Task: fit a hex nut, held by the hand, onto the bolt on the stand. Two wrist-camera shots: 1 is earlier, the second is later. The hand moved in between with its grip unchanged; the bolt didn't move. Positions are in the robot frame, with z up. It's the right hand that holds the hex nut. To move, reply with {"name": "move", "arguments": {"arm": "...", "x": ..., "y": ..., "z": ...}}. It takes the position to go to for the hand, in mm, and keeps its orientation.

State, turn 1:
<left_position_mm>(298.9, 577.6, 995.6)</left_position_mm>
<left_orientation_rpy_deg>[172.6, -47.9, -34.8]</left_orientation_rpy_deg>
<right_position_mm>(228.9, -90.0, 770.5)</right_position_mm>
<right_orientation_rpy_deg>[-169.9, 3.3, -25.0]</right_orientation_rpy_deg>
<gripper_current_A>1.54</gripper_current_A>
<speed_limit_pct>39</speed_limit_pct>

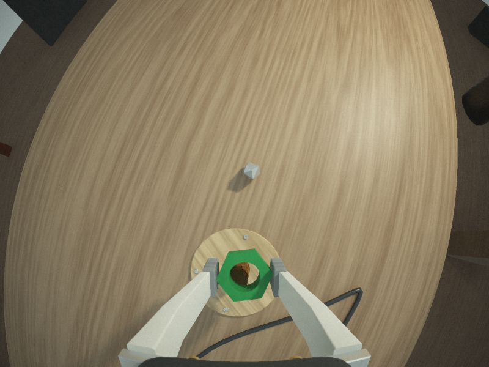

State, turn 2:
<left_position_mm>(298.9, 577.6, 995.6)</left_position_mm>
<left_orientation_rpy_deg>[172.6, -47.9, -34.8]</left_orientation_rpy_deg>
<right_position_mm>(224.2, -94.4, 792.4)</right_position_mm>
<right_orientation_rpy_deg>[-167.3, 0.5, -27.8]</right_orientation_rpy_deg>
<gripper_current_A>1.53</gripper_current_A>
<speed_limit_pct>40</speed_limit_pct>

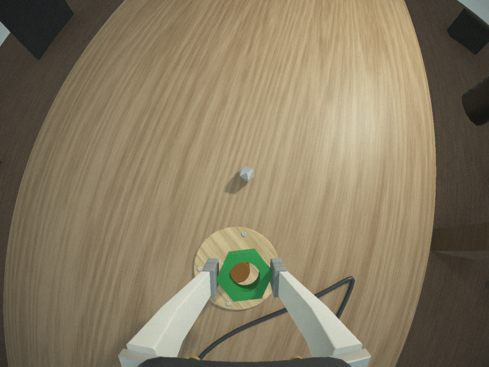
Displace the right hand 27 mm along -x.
{"name": "move", "arguments": {"arm": "right", "x": 197.2, "y": -94.4, "z": 792.4}}
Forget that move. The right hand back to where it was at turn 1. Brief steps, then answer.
Now at (224.2, -94.4, 792.4)
Move by (4.7, 4.4, -21.9)
x: 224.2 + 4.7 = 228.9
y: -94.4 + 4.4 = -90.0
z: 792.4 - 21.9 = 770.5
Answer: {"name": "move", "arguments": {"arm": "right", "x": 228.9, "y": -90.0, "z": 770.5}}
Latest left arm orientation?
[172.6, -47.9, -34.8]
